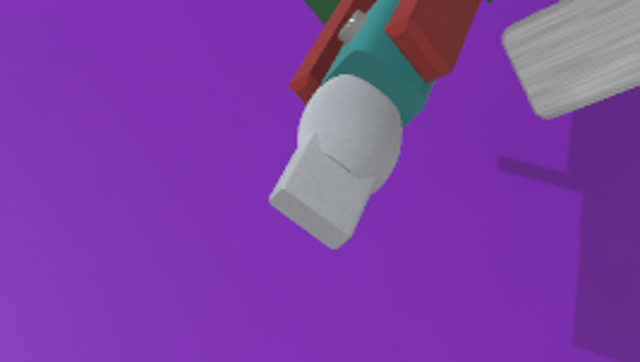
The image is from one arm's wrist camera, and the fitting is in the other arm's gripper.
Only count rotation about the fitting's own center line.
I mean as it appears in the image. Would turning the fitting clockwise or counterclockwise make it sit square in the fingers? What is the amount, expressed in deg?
clockwise, 16 degrees
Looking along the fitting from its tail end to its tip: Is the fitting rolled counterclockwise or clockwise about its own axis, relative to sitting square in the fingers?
clockwise
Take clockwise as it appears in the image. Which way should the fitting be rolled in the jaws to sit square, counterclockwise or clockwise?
clockwise
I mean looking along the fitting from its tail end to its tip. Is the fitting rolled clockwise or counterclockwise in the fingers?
clockwise
